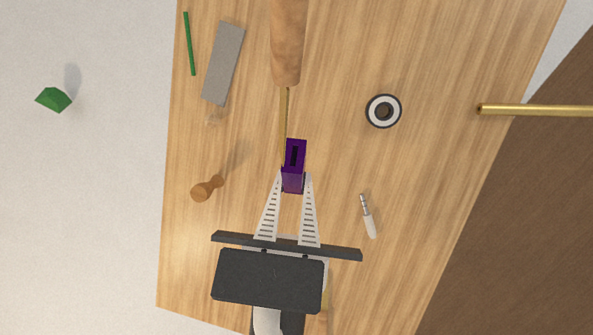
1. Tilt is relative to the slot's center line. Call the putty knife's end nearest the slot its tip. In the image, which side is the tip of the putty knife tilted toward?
Left
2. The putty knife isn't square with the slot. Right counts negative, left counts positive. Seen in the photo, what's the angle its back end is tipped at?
-5°
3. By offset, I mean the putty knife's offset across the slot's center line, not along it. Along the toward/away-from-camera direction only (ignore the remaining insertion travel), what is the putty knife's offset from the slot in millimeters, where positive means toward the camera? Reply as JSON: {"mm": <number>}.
{"mm": 10.7}
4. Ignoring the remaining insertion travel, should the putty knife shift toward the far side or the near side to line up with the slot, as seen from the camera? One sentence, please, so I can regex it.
It should shift toward the far side.
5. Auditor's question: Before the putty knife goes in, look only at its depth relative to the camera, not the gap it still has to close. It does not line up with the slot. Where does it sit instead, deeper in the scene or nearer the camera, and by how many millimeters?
Nearer the camera, 10.7 mm
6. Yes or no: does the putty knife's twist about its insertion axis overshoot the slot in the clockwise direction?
No
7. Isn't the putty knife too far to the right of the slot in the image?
No
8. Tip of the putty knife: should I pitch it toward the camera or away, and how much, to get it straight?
Away, 3°
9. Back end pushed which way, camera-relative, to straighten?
Toward the camera.
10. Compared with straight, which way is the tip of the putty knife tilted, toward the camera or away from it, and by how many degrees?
Toward the camera, 3°
